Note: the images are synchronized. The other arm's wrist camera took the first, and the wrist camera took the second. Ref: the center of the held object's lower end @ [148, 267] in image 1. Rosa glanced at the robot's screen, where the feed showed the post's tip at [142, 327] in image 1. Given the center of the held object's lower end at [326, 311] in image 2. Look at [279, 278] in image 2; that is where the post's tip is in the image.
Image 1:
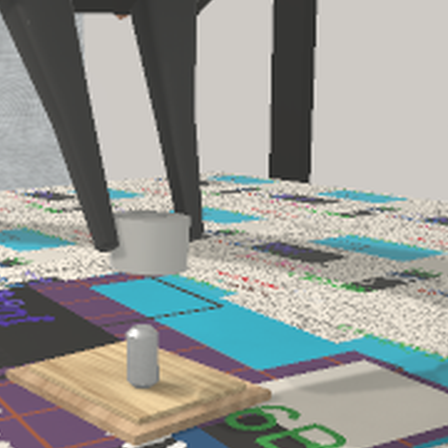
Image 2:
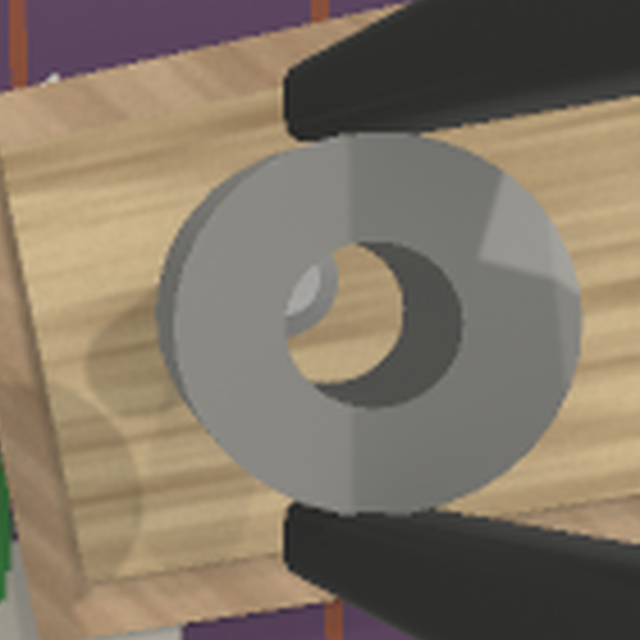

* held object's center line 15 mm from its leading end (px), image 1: [150, 223]
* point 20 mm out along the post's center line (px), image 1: [140, 270]
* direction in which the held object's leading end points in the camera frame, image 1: [-0.04, 0.96, 0.26]
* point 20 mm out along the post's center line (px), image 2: [318, 271]
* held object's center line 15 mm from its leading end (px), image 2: [365, 322]
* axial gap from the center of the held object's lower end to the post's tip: 20 mm
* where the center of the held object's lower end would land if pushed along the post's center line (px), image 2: [285, 313]
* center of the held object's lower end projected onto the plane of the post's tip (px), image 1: [149, 325]
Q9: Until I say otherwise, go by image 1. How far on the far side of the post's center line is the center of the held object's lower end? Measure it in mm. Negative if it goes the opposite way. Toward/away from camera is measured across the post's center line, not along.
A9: 2
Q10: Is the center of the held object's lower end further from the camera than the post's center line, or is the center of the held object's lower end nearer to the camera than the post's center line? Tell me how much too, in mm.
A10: further, 2 mm
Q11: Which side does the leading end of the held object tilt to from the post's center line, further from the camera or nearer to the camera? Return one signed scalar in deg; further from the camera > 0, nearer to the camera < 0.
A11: -1.4
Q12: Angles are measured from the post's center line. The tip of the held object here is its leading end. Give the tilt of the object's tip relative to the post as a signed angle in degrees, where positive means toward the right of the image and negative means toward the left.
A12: -3.3°
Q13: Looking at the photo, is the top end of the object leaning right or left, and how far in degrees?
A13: Right, 3.3°
